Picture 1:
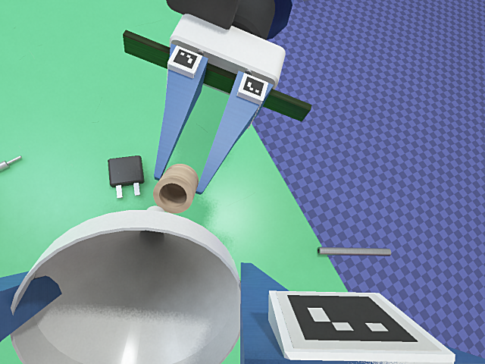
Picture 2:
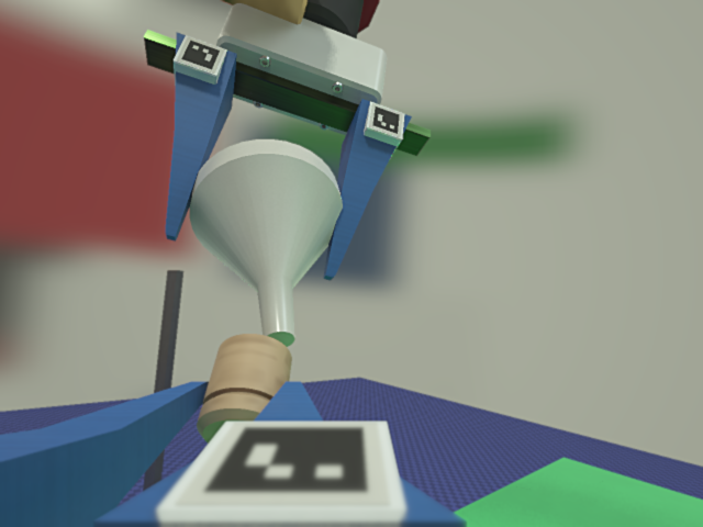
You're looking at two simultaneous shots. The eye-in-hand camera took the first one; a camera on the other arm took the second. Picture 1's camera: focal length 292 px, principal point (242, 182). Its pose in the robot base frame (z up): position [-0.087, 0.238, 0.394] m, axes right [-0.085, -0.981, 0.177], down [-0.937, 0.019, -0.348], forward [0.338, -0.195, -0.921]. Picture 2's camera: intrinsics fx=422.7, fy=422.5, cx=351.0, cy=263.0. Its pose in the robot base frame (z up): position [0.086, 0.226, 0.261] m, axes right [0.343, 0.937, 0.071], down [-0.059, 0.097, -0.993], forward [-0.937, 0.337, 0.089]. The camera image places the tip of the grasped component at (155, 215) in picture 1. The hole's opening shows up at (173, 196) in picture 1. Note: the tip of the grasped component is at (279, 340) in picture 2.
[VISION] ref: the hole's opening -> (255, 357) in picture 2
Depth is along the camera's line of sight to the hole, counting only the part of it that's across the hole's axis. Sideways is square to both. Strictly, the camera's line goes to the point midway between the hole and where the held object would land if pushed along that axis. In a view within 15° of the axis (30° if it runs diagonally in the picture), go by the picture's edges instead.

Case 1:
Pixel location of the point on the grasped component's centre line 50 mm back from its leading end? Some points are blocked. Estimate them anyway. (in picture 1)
(144, 280)
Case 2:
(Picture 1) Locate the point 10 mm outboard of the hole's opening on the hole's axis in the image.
(168, 204)
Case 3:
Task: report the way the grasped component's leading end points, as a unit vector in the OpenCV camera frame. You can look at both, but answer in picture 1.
[-0.21, -0.34, 0.92]
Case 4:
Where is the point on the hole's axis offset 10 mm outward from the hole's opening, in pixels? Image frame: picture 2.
(260, 330)
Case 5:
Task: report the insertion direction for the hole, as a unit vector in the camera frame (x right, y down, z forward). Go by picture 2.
[0.00, 0.66, -0.75]
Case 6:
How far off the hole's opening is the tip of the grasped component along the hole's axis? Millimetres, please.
12 mm
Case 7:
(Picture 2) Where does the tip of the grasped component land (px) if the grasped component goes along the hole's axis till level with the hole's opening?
(274, 371)
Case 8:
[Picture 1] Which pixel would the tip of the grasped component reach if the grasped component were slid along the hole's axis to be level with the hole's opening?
(161, 204)
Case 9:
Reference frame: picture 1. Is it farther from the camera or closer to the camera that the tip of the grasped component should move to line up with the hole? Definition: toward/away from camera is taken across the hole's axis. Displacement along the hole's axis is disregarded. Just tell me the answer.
closer
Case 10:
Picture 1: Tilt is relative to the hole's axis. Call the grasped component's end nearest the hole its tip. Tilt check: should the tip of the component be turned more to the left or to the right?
right
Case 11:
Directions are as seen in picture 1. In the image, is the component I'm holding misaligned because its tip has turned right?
No
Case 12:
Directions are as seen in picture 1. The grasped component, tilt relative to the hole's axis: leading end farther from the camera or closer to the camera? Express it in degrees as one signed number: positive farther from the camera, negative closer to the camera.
8
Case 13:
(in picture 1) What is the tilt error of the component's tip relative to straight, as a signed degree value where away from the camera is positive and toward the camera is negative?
+8°
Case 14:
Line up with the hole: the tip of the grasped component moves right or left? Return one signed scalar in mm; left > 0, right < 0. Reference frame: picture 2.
6
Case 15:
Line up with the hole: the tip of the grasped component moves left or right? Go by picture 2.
left
